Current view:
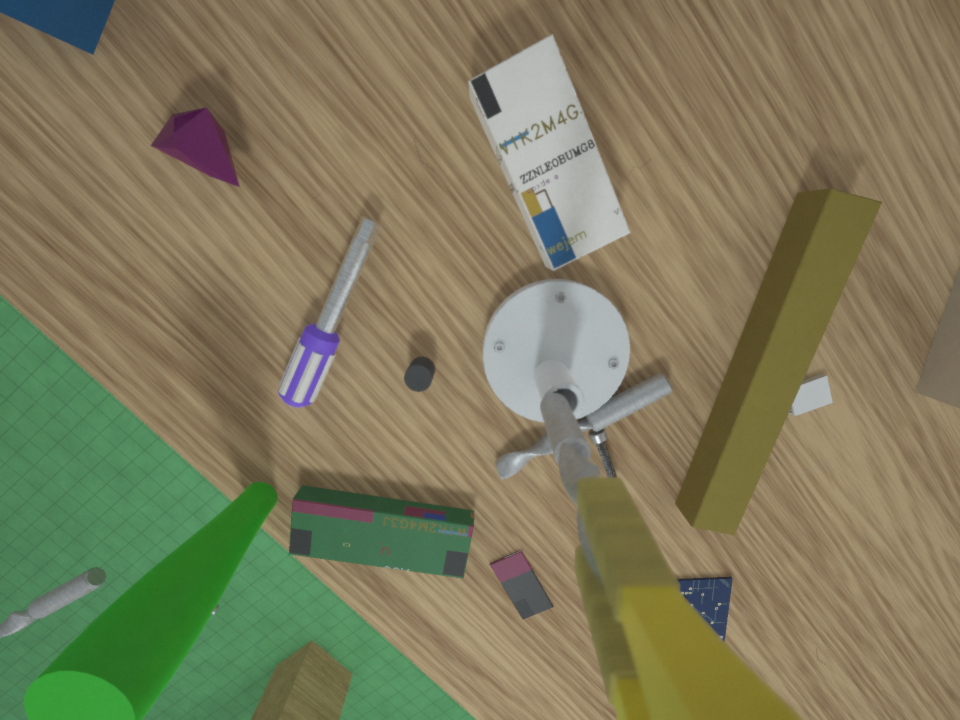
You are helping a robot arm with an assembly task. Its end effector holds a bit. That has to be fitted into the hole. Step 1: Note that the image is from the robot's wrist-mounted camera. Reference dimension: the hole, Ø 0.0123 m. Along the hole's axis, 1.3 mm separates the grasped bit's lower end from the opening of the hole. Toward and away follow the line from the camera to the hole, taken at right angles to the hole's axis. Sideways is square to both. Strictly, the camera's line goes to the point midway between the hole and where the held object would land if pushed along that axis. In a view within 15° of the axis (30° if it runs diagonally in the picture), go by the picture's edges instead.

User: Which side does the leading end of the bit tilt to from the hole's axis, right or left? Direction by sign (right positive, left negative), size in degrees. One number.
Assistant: +0.4
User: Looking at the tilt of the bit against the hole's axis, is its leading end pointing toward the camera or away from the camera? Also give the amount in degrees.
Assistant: 0.9° away
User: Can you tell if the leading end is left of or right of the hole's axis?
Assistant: left
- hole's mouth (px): (563, 402)
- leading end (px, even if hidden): (553, 405)
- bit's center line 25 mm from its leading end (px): (563, 430)
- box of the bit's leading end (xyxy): [542, 394, 565, 415]
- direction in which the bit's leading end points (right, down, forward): [0.00, -0.26, 0.97]
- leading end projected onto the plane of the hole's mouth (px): (553, 404)
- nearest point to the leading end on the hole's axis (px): (564, 403)
